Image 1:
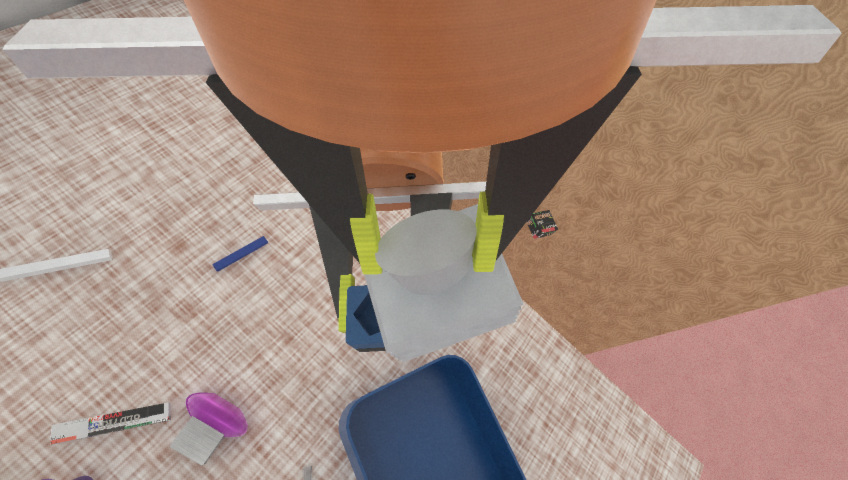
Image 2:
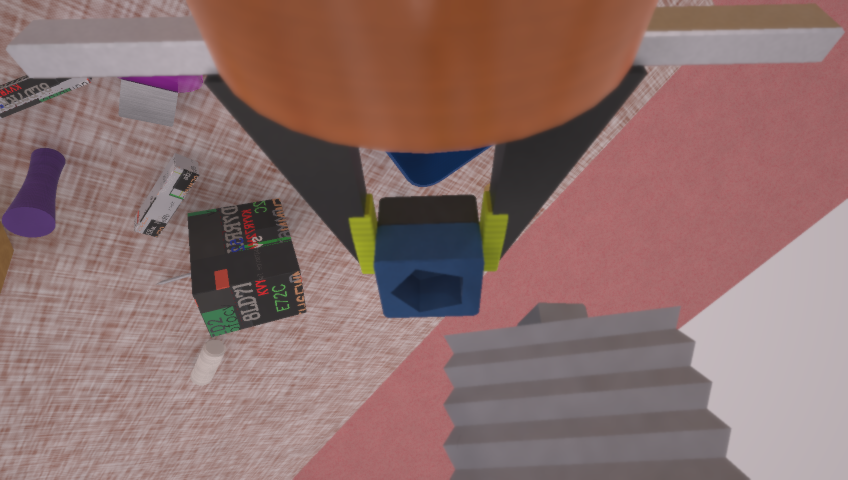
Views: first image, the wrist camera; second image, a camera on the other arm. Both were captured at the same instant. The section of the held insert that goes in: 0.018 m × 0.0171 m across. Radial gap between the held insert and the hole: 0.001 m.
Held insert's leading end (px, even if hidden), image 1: (444, 302)
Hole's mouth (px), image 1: (376, 312)
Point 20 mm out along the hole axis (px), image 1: (367, 301)
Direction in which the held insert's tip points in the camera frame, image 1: [0.11, 0.37, 0.92]
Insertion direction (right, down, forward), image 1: [0.07, 0.39, 0.92]
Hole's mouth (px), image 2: (430, 291)
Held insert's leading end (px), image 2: (553, 318)
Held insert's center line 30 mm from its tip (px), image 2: (577, 446)
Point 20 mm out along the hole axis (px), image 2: (431, 362)
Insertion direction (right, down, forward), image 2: [-0.01, -0.75, 0.66]
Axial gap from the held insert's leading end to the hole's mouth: 9.4 mm
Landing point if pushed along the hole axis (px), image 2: (546, 287)
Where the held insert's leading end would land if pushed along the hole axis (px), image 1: (445, 307)
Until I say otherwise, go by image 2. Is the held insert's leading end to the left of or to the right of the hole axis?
Right
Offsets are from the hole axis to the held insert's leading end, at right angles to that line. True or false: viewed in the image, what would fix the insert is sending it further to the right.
False
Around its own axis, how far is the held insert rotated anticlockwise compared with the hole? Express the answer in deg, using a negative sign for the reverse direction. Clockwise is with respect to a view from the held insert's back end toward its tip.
16
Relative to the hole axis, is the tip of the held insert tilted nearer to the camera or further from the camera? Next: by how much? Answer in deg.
Nearer, 1 degree
